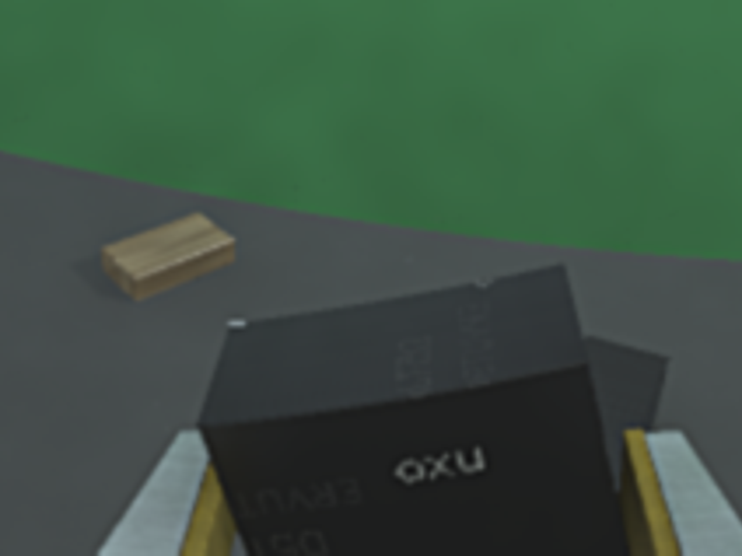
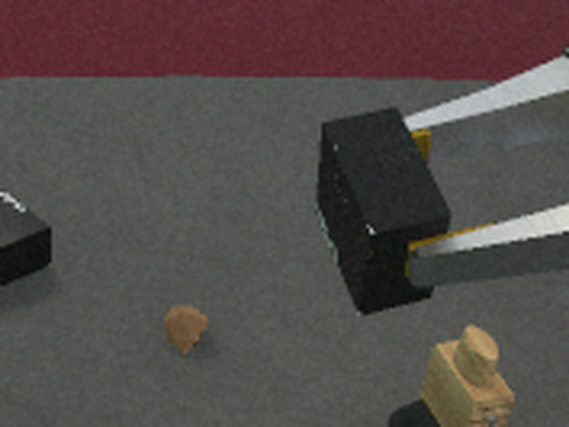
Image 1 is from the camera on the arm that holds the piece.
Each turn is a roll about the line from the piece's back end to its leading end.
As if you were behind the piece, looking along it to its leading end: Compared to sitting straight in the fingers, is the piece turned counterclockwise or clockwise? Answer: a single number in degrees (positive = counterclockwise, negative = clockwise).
13

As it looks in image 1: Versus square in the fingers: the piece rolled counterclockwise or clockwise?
Counterclockwise
